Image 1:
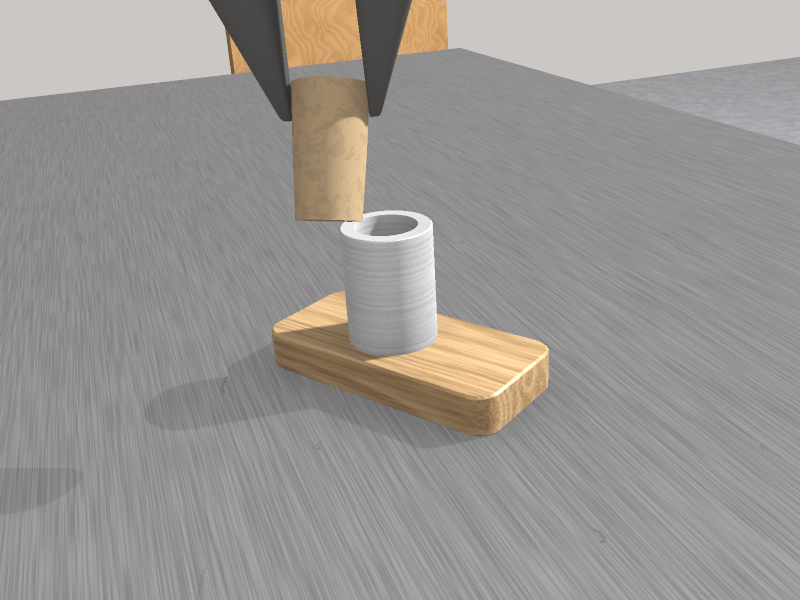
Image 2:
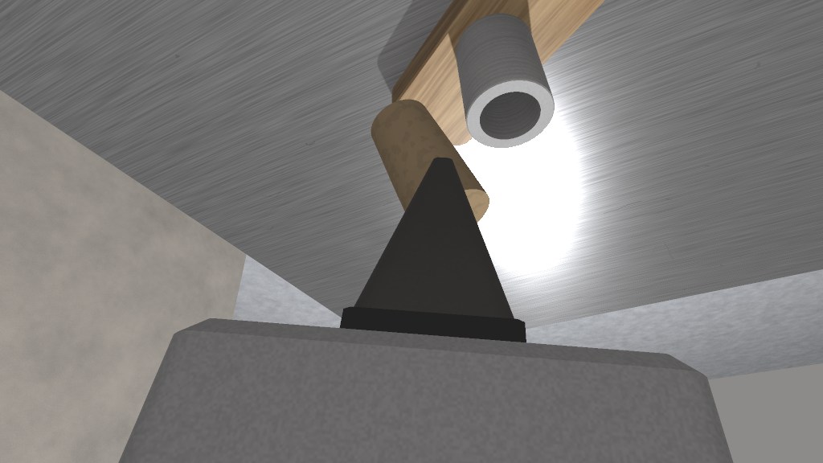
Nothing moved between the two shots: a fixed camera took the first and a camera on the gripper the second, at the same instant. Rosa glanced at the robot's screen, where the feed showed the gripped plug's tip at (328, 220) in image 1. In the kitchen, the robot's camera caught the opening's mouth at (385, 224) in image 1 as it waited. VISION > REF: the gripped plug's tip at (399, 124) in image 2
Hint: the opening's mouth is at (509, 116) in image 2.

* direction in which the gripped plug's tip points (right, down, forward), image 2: [-0.39, -0.77, 0.50]
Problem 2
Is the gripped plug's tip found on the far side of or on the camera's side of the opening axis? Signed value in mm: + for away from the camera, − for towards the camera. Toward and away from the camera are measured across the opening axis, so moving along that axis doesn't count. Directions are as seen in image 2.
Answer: -19
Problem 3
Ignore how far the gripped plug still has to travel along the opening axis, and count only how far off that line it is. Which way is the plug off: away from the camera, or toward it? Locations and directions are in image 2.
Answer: toward
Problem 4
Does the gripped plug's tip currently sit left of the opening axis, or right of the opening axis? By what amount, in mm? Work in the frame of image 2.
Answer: left, 37 mm
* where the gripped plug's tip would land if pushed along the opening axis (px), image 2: (398, 93)
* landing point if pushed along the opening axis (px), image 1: (333, 270)
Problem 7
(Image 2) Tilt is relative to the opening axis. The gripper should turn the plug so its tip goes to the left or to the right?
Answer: So the tip goes to the right.
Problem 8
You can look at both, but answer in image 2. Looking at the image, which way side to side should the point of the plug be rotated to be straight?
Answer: Right
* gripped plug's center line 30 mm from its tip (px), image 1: (330, 116)
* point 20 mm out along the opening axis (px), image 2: (519, 156)
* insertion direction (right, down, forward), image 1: [0.06, 0.91, 0.41]
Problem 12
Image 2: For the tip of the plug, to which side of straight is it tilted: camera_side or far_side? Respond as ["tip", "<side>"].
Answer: ["tip", "camera_side"]
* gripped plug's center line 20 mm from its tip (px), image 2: (424, 168)
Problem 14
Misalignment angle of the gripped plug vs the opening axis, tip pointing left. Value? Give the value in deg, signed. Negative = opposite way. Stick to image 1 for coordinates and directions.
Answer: 6
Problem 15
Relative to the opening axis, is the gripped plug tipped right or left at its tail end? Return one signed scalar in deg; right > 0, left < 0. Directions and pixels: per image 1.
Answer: 6
